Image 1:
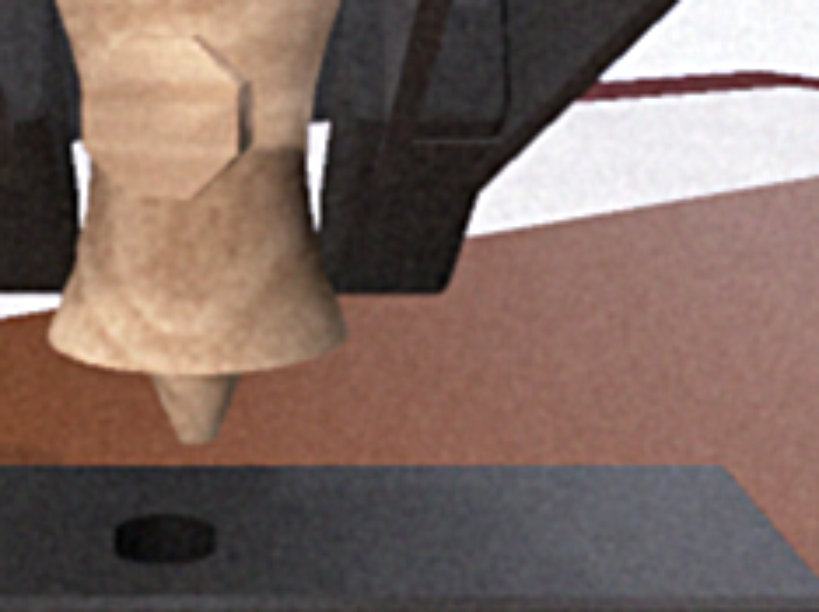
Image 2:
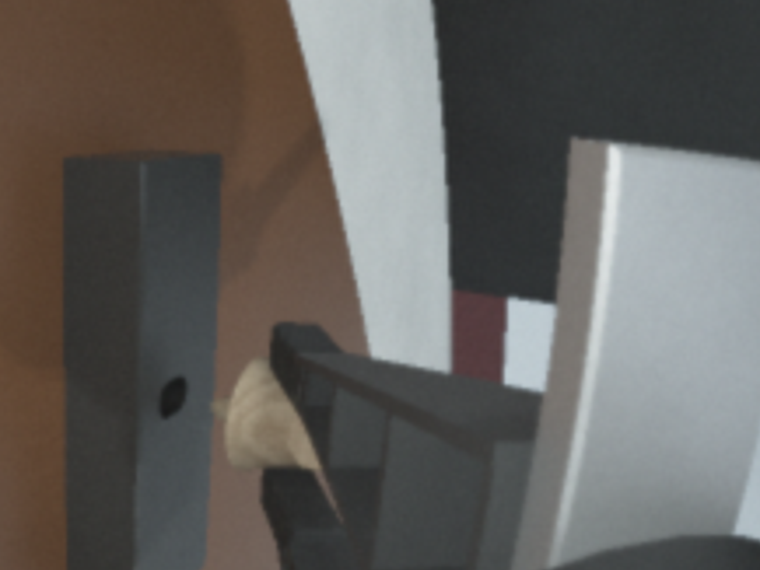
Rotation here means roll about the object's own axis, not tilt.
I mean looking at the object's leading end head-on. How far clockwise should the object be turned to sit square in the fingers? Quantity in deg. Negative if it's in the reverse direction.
12

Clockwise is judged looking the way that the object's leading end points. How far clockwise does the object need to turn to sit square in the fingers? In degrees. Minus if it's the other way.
-12

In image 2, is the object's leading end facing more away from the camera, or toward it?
away
